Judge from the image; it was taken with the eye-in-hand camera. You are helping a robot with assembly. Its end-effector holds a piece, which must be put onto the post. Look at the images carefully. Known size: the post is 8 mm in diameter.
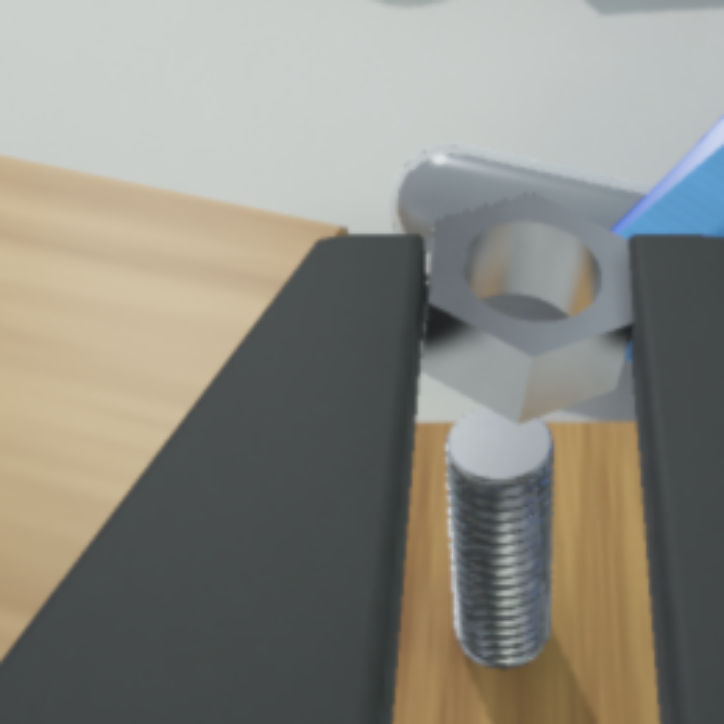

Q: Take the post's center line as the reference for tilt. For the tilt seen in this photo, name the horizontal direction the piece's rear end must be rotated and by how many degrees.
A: Left, 7.8°
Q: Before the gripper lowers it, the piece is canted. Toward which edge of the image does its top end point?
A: Right
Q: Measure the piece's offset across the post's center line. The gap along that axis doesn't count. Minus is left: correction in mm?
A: -1.4 mm
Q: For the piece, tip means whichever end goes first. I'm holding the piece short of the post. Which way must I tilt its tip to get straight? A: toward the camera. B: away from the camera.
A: A
